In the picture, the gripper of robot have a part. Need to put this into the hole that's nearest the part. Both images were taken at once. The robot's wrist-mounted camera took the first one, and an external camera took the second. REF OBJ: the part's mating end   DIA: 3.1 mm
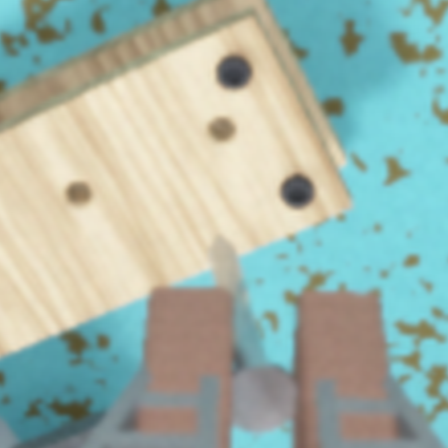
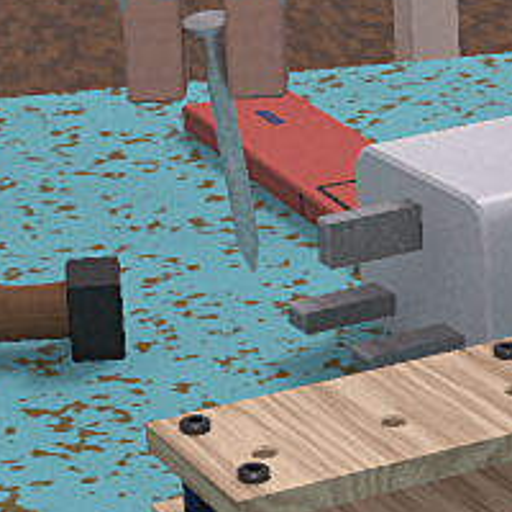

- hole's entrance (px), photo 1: [222, 130]
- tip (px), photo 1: [217, 235]
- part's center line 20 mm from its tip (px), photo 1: [237, 311]
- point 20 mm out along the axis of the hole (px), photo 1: [220, 201]
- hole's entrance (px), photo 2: [263, 452]
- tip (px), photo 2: [254, 272]
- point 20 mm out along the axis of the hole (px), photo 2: [255, 319]
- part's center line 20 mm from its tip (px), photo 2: [229, 142]
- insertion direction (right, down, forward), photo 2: [0.10, 0.96, 0.26]
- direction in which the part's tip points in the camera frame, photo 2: [0.22, 0.92, 0.33]
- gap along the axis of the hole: 26.6 mm
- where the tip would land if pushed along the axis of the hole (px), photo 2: [264, 449]
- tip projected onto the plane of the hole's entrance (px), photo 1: [220, 136]
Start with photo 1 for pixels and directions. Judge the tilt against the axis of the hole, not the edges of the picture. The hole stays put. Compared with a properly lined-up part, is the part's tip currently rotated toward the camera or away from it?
The tip is rotated 6° away from the camera.
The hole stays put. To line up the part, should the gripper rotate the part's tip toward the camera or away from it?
Rotate the tip 6° toward the camera.
